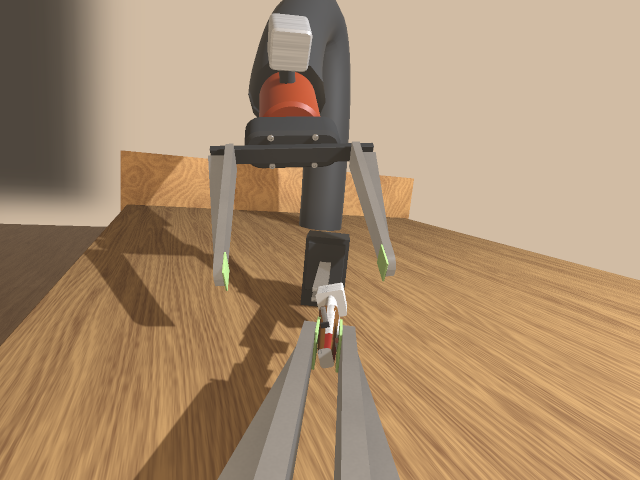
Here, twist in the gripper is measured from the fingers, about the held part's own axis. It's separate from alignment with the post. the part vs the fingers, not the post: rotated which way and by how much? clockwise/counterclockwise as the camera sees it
counterclockwise, 16.7°

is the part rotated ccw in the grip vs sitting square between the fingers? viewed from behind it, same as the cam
yes

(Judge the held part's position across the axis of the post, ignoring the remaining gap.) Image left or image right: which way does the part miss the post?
Image right

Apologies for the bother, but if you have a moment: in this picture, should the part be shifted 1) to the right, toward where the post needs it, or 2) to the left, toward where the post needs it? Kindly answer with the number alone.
2

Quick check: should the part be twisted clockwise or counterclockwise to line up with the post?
clockwise

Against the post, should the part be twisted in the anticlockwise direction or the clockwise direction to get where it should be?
clockwise
